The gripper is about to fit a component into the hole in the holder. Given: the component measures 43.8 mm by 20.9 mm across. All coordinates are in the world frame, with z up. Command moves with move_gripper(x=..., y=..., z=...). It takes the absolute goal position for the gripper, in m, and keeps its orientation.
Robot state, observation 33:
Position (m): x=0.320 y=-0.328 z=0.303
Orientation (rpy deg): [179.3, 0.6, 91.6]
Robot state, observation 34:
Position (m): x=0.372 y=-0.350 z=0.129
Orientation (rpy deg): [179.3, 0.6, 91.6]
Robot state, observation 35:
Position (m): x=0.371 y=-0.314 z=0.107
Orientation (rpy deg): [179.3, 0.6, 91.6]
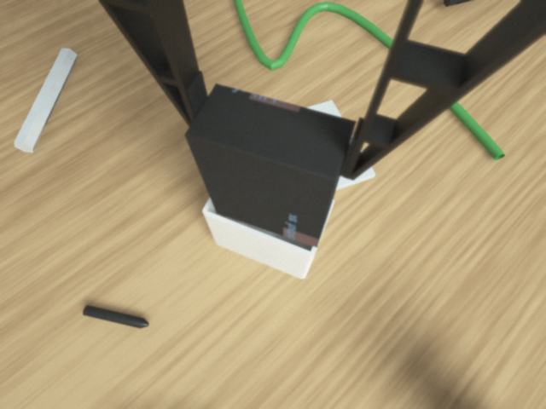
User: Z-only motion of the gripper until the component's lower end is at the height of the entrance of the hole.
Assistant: move_gripper(x=0.371, y=-0.314, z=0.099)
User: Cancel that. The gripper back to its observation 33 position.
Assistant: move_gripper(x=0.320, y=-0.328, z=0.303)
